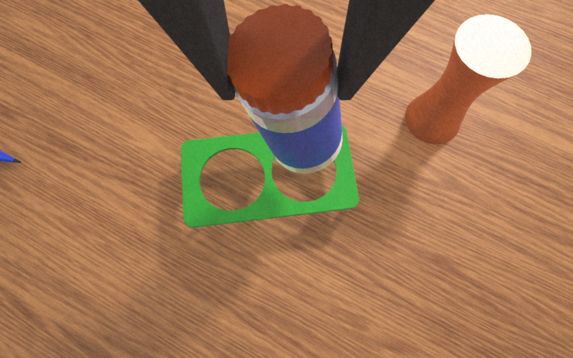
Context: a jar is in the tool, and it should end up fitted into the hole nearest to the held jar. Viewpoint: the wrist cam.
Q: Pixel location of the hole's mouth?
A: (304, 170)

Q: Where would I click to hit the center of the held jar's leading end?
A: (306, 140)

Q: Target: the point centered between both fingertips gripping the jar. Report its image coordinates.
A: (286, 84)

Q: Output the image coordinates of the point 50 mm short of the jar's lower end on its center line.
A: (294, 103)

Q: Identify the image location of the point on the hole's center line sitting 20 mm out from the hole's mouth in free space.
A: (305, 160)

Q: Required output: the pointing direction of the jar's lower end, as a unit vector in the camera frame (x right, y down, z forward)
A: [0.17, 0.27, 0.95]

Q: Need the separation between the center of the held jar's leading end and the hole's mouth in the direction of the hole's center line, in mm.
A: 41.9 mm

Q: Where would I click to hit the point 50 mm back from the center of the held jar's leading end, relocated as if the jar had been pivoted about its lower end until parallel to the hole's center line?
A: (311, 99)

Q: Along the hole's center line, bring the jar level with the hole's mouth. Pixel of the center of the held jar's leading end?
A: (303, 163)

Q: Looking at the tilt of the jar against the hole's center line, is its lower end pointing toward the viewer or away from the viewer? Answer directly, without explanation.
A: away

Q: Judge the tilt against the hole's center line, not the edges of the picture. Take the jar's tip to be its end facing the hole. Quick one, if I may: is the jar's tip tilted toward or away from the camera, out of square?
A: Away

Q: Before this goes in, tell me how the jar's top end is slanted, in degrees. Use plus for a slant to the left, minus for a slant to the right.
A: +9.5°

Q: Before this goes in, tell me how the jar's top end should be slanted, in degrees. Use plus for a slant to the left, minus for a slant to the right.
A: -9.5°

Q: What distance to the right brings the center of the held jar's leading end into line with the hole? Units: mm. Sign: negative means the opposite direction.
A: 1.0

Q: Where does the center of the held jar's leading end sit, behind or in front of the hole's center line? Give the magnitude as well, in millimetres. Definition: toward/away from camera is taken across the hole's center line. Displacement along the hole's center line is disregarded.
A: behind, 5.2 mm

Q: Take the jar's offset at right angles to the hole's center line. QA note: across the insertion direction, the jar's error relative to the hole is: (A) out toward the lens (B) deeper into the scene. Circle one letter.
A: B
